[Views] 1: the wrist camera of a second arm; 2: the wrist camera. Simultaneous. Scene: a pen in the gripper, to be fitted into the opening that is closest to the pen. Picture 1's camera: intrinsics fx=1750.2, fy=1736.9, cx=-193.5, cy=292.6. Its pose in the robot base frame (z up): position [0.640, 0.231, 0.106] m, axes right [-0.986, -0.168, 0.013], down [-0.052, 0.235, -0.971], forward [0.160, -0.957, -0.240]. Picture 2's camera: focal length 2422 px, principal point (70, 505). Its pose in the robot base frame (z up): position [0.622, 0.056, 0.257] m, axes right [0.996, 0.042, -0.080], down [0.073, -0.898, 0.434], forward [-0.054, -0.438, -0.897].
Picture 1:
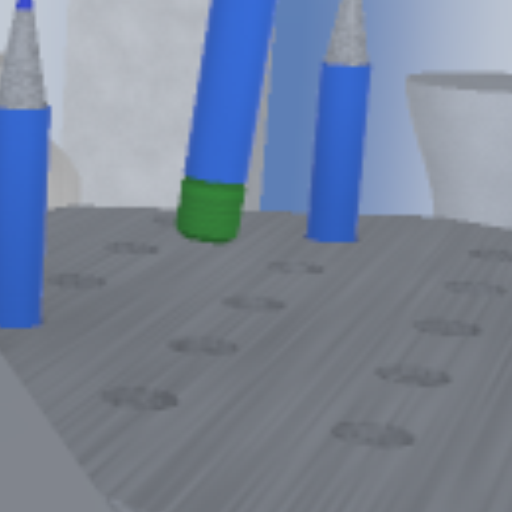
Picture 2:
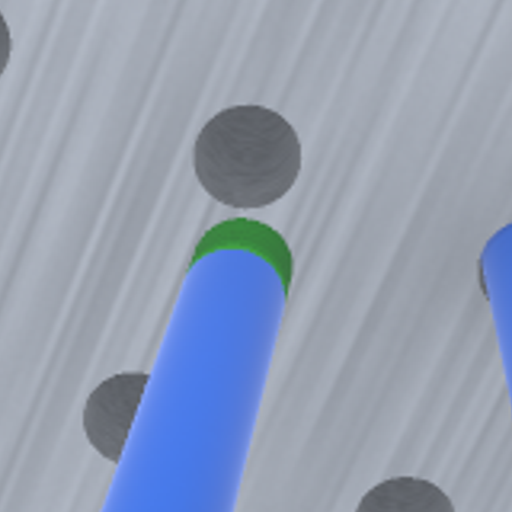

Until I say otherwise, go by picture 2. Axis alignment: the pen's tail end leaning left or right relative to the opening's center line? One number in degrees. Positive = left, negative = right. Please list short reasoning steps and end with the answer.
Leading end at (243, 262)
30 mm back along its center line: (202, 396)
If it were straight, that would be at (237, 396)
The difference has a component of 34.6 px left
At about 13.06 px/mm, that's 34.6 / 13.06 = 2.6 mm
Its tail end leans asin(2.6 / 30) = 5° that way, so its leading end points right
Answer: 5
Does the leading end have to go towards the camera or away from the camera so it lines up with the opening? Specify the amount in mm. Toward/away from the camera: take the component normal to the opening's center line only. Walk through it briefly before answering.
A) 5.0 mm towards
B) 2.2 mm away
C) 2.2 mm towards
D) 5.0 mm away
Picture 2: leading end at (243, 262), opening at (247, 157)
Picture 1: leading end at (205, 237), opening at (201, 346)
Let g be the gap along the axis, d the offset away from picture 2's camera, and s the offset to the right in picture 2
s ≈ 0.1 mm
In picture 2 it looks 9.1 mm out along the axis: 0.3 g + 0.95 d = 9.1
In picture 1 it looks 15.4 mm out along the axis: 0.97 g + 0.26 d - 0.02 s = 15.4
Solving: g = 14.5 mm, d = 5.0 mm
Answer: A
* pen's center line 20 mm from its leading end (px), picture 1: (227, 98)
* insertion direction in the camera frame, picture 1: [-0.01, 0.97, 0.24]
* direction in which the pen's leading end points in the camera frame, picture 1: [-0.10, 0.96, 0.25]
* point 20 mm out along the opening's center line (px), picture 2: (243, 229)
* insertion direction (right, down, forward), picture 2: [0.08, -0.43, 0.90]
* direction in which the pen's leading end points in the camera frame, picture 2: [0.17, -0.43, 0.89]
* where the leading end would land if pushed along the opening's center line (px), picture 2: (246, 208)
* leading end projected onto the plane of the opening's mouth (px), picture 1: (198, 336)
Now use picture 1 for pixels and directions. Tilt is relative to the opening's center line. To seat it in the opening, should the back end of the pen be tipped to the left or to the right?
left
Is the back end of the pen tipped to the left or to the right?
right
